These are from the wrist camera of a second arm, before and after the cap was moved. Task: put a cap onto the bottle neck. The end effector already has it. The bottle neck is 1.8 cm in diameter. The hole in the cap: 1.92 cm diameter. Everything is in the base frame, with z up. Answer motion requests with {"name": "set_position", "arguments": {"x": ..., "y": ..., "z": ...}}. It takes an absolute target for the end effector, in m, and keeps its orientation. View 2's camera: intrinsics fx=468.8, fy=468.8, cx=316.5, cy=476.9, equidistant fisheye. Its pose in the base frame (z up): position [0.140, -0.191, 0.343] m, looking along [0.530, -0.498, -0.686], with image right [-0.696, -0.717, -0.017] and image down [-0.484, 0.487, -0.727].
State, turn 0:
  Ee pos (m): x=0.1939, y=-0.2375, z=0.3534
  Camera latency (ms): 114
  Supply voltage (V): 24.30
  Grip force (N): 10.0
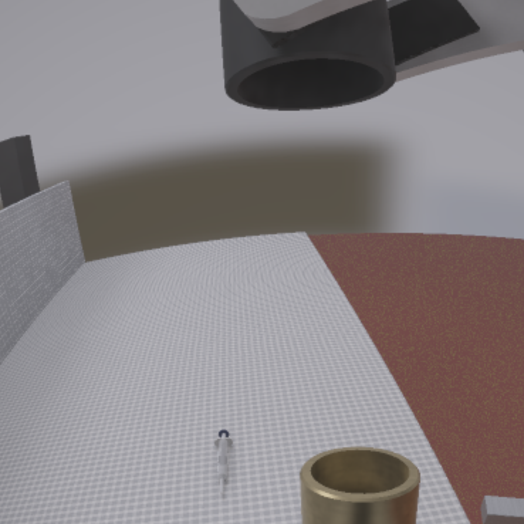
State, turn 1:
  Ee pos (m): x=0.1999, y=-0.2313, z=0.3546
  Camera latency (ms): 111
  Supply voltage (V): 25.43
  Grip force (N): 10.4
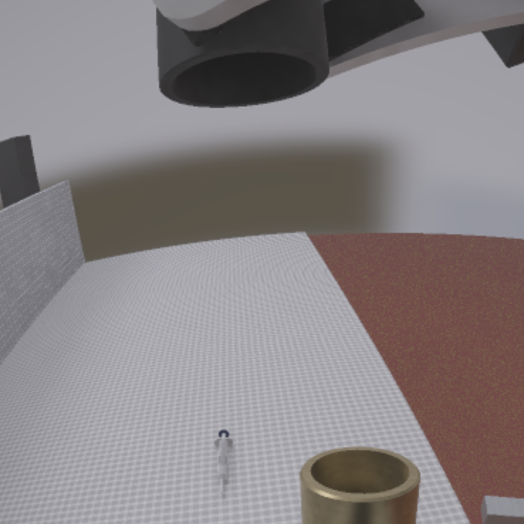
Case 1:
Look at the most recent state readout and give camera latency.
111 ms
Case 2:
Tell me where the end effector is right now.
x=0.1999, y=-0.2313, z=0.3546
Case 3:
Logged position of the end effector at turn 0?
x=0.1939, y=-0.2375, z=0.3534
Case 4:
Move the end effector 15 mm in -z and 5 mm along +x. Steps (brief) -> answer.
Now at x=0.1999, y=-0.2313, z=0.3546
Move by x=0.0050, y=0.0000, z=-0.0150
x: 0.1999 + 0.0050 = 0.2049
y: -0.2313 + 0.0000 = -0.2313
z: 0.3546 - 0.0150 = 0.3396
So: {"name": "set_position", "arguments": {"x": 0.2049, "y": -0.2313, "z": 0.3396}}
